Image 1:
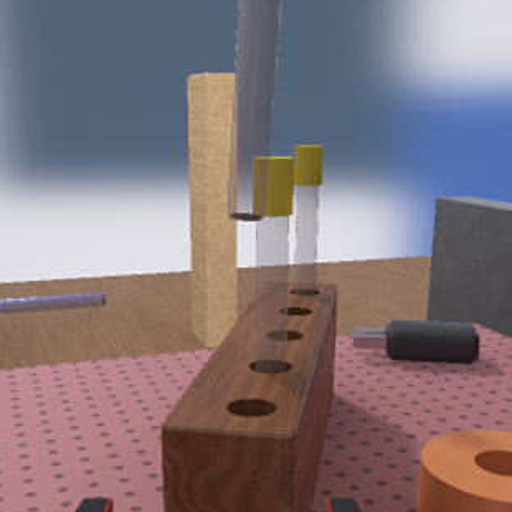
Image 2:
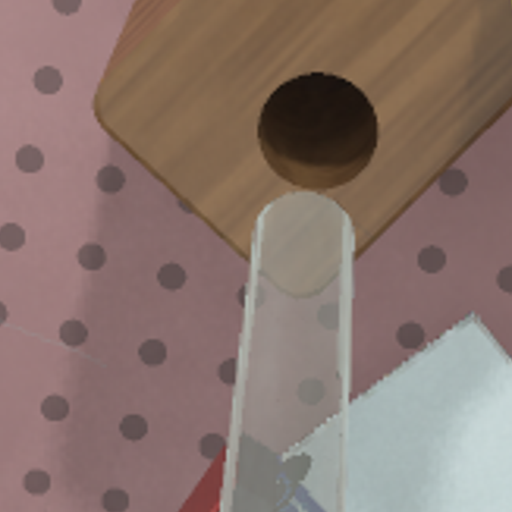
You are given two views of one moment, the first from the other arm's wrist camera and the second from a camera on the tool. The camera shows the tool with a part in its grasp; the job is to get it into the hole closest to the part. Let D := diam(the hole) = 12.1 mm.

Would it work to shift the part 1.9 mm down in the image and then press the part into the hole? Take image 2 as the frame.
No. Tilt the part's back end 7° up in the image, pivoting on its tip. Then make that move, and push it straight in.
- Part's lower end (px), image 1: [246, 217]
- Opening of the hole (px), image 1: [251, 407]
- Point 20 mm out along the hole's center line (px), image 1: [252, 326]
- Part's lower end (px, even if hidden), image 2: [304, 233]
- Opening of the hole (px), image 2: [318, 131]
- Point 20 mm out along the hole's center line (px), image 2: [315, 181]
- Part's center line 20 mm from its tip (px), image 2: [296, 334]
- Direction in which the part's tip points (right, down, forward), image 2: [0.01, -0.37, 0.93]
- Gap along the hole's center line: 45.0 mm
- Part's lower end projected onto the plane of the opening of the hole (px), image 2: [312, 113]
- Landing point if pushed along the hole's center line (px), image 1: [245, 405]
